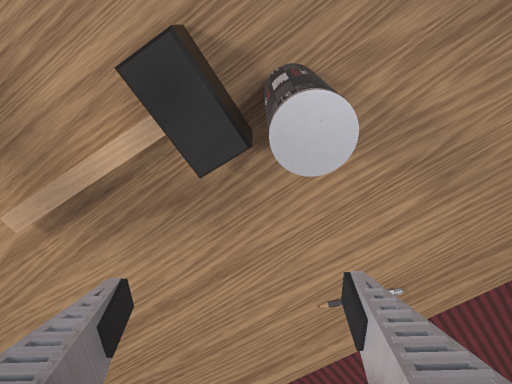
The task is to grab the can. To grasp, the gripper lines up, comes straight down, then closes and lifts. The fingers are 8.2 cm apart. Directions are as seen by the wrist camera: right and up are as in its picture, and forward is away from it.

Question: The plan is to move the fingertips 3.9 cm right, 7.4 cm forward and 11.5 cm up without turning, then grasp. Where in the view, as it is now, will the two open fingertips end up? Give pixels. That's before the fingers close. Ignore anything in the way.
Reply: (240, 65) and (376, 61)

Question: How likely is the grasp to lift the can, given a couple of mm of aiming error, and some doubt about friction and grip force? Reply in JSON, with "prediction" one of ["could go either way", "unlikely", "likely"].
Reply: {"prediction": "unlikely"}
